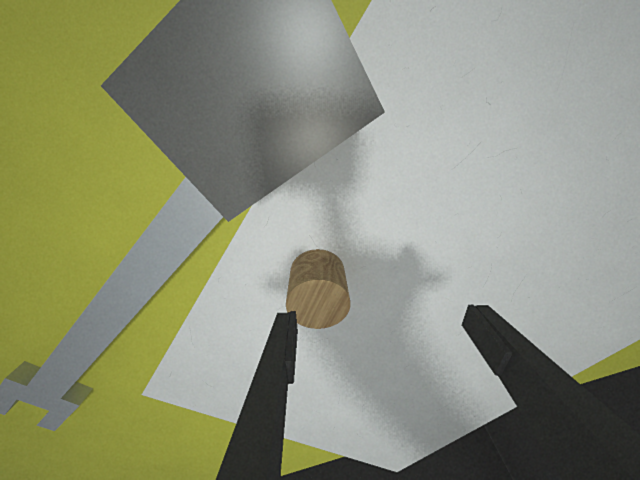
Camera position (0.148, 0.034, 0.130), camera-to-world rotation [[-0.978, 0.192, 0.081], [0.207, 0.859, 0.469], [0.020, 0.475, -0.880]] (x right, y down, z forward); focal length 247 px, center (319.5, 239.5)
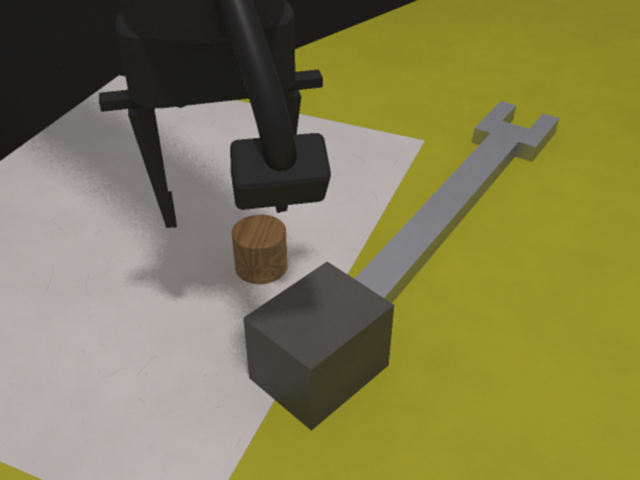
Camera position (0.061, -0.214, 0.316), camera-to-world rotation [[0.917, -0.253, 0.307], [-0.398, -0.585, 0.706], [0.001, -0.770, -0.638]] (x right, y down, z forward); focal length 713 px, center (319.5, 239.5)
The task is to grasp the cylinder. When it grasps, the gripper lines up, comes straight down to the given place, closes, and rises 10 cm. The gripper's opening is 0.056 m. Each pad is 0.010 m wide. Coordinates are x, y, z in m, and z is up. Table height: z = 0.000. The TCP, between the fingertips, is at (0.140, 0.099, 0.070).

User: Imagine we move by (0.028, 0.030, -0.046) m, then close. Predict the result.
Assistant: It's held firmly, and lifts cleanly.

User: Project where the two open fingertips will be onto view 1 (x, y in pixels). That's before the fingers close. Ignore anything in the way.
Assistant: (267, 303) and (366, 300)

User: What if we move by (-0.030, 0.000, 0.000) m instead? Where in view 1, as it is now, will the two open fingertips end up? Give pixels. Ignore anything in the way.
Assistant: (385, 305) and (557, 299)

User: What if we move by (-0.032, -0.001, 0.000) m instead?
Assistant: (392, 302) and (565, 295)

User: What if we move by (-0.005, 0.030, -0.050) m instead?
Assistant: (323, 290) and (421, 286)
